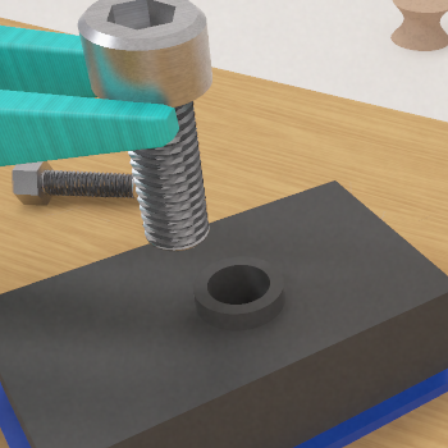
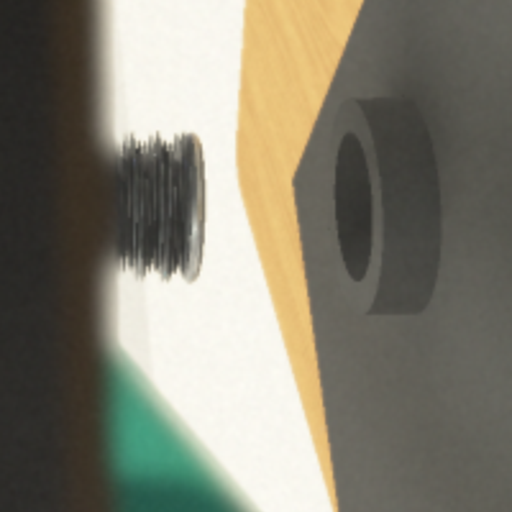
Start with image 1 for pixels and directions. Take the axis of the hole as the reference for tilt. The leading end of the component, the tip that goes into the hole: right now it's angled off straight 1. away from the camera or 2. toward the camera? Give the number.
1
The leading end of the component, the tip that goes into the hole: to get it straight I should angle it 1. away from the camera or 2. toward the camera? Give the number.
2
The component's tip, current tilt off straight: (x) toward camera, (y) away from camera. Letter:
y
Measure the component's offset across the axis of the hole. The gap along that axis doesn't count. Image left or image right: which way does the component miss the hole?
Image left
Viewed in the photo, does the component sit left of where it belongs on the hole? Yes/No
Yes
